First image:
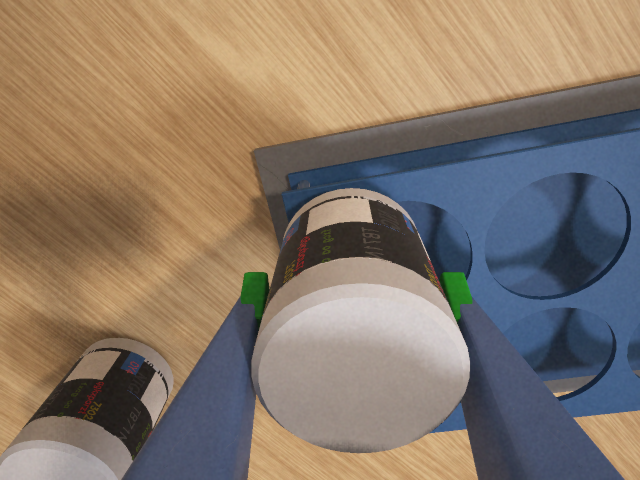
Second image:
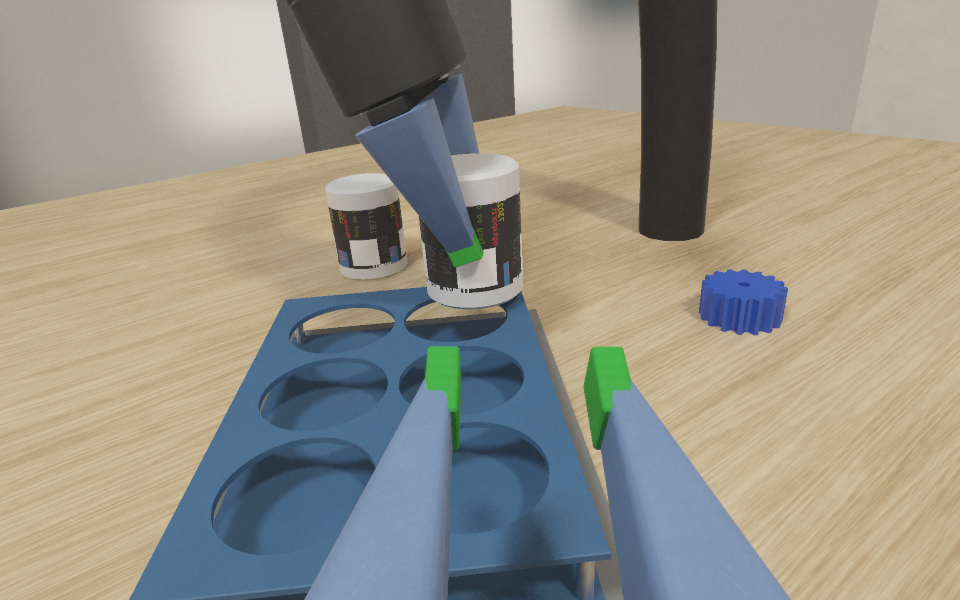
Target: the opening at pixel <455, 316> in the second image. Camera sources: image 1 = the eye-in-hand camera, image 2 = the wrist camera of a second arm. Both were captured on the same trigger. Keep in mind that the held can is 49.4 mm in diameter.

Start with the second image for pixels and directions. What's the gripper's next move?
Shift the held can 10.9 mm left and 18.9 mm towards the camera. Then push it straight in.
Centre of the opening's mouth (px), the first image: (403, 264)
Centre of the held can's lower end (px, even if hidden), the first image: (350, 251)
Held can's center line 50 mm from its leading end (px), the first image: (356, 340)
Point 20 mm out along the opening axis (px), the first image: (412, 292)
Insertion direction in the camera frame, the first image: [0.03, -0.43, 0.90]
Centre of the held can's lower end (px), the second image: (475, 289)
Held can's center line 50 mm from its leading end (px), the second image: (468, 195)
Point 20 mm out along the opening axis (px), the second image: (452, 278)
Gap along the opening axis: 4.7 mm
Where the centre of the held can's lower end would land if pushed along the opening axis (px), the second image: (476, 297)
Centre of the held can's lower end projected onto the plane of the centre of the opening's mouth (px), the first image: (350, 245)
